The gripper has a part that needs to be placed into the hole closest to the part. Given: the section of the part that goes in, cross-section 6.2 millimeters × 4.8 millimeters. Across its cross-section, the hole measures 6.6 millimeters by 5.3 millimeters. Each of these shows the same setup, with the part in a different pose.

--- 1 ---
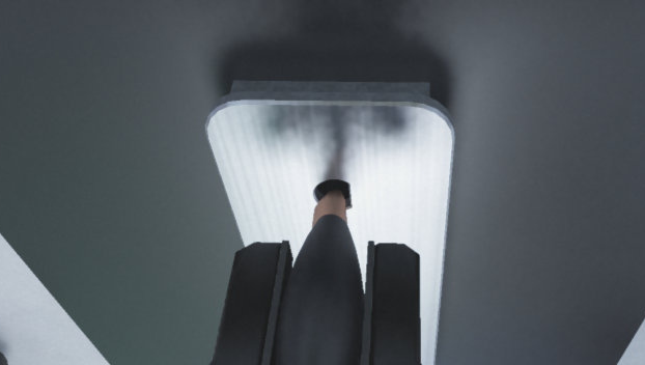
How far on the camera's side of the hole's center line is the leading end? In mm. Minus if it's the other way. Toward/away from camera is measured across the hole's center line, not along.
0.0

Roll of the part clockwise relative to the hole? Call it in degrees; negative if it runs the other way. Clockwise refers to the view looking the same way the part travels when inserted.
0

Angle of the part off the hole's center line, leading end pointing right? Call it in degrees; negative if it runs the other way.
0

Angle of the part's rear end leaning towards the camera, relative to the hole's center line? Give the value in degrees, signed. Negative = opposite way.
0

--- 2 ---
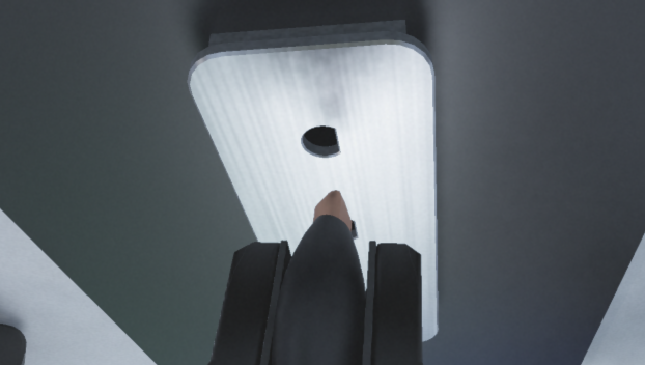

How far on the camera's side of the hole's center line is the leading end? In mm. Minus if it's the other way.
-3.2

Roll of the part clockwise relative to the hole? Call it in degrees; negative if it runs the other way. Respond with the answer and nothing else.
-11

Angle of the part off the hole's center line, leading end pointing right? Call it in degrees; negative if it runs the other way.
4

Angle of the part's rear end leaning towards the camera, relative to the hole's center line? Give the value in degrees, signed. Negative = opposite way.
4

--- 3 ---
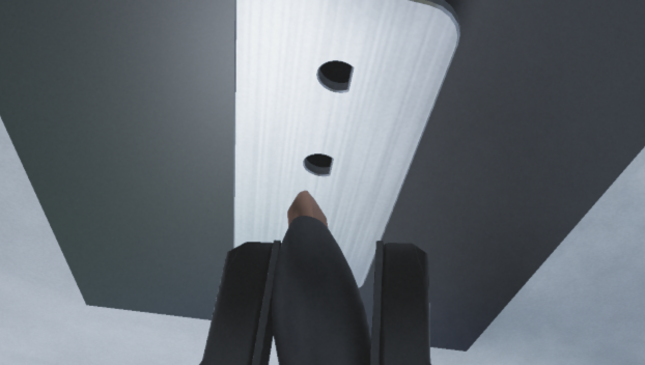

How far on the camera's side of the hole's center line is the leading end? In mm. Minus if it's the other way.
-3.6

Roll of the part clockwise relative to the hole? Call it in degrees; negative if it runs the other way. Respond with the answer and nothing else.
-34

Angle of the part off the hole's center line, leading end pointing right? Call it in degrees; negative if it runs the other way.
-11

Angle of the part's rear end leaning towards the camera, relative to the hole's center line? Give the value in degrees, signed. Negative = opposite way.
8

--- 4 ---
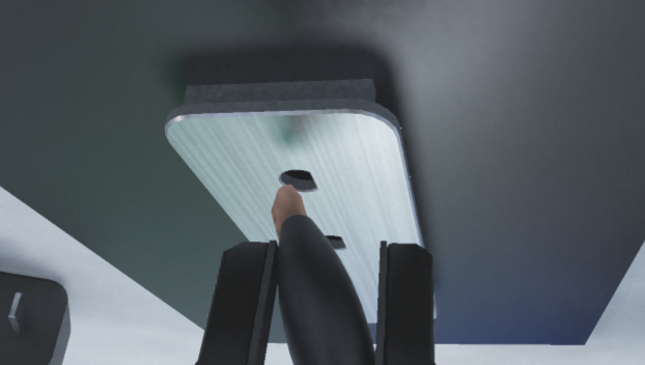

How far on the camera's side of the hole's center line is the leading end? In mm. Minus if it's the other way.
5.6

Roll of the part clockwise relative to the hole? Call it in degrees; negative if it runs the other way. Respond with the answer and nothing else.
7

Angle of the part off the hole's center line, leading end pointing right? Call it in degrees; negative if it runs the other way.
-19

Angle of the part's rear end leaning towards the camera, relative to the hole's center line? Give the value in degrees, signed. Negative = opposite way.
8

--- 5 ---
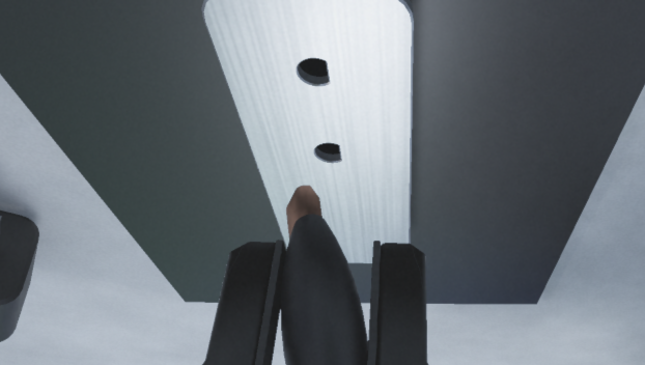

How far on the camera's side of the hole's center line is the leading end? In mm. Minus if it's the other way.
5.2

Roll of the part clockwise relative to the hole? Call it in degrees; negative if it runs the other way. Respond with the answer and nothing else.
8

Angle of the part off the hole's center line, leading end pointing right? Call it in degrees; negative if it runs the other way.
-11

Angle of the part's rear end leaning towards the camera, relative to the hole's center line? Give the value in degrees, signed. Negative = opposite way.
4

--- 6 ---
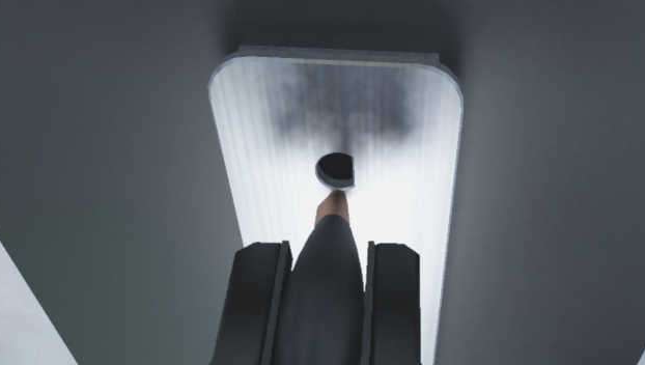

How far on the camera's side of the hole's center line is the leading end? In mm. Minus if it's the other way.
-4.4

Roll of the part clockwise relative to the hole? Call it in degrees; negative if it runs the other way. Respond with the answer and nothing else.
-2

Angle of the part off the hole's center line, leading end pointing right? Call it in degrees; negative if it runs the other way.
-1

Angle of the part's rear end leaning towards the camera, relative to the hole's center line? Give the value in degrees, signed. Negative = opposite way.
-7

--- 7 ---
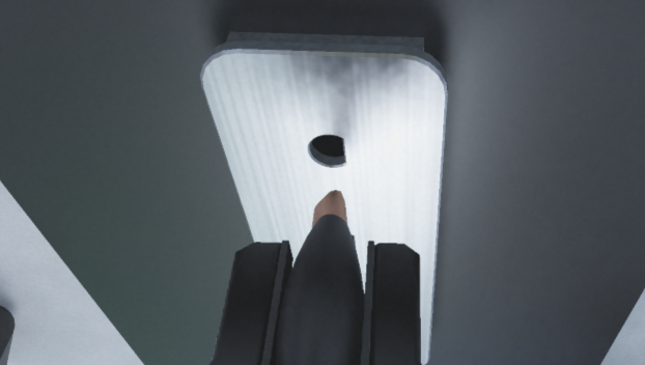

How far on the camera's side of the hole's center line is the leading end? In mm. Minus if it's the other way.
-3.1

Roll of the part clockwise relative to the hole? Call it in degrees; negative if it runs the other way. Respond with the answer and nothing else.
0

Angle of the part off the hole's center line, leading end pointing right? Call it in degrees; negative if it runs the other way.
-2

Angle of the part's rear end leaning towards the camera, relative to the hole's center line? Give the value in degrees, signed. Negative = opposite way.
1

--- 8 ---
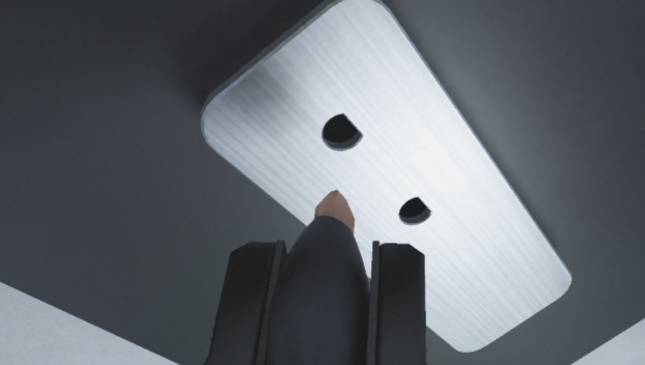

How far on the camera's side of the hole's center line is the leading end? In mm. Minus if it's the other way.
-2.3

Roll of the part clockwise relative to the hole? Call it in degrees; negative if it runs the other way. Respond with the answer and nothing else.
3

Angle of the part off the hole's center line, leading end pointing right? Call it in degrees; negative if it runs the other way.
20

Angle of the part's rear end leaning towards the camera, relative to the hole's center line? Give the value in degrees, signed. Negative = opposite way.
-4
